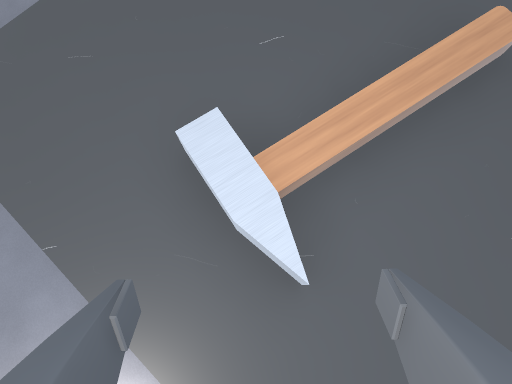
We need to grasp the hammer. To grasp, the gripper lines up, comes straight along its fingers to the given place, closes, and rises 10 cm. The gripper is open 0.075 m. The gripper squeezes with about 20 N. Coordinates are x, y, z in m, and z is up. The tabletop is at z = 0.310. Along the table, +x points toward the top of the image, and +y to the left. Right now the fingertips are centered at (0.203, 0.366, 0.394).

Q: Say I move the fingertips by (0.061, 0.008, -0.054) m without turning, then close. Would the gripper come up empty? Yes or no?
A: Yes

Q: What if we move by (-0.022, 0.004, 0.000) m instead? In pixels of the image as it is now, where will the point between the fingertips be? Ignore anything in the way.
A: (245, 368)

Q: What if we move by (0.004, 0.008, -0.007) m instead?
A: (234, 278)
